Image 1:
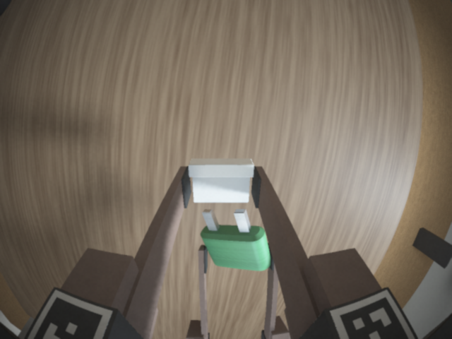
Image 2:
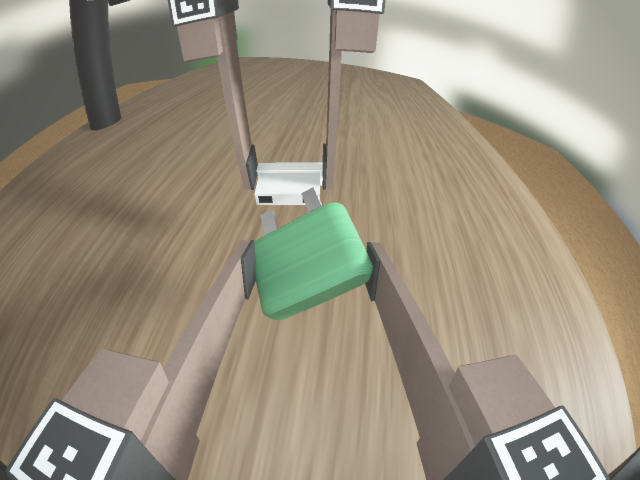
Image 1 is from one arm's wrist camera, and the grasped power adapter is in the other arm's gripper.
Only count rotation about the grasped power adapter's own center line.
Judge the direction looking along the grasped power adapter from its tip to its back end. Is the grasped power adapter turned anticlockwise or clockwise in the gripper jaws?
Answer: clockwise

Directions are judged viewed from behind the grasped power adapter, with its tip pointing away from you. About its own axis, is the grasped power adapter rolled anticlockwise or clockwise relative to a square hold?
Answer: anticlockwise

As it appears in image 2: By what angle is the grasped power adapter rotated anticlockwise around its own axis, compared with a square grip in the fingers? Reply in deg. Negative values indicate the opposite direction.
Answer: 24
